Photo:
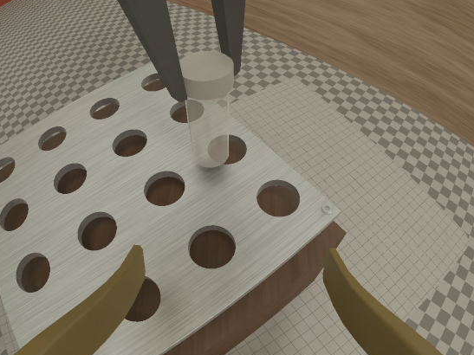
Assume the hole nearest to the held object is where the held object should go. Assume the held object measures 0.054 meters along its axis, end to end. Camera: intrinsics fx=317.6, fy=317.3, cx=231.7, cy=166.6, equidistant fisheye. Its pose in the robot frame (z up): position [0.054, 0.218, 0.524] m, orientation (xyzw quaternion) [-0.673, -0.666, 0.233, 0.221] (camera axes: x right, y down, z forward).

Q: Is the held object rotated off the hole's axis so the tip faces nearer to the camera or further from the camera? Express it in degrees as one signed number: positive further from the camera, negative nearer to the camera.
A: -1
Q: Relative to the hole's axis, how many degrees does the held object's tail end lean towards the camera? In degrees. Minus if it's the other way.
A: -1
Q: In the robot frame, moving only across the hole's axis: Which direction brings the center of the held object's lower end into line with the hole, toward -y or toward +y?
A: +y
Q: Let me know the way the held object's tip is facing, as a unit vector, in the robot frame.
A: [0.03, -0.03, -1.00]
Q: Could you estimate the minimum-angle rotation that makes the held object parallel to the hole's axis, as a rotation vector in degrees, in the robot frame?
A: [2, 2, 0]
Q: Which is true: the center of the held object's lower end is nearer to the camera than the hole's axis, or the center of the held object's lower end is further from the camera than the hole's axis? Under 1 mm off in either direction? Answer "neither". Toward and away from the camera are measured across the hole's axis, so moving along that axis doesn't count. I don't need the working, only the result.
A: nearer
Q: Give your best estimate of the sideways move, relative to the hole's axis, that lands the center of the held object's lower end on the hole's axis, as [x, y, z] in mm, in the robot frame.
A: [-9.7, 8.3, 0.0]
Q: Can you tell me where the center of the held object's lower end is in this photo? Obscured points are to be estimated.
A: [210, 154]
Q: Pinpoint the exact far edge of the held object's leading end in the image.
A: [209, 142]
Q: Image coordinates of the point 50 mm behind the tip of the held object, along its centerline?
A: [205, 73]
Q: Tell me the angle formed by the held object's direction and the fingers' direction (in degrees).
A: 10°
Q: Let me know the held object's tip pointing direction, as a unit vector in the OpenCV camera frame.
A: [-0.01, 0.63, 0.78]
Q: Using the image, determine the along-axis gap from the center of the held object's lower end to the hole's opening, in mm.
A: 6.9 mm
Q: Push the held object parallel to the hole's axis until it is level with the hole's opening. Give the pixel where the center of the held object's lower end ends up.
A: [211, 163]
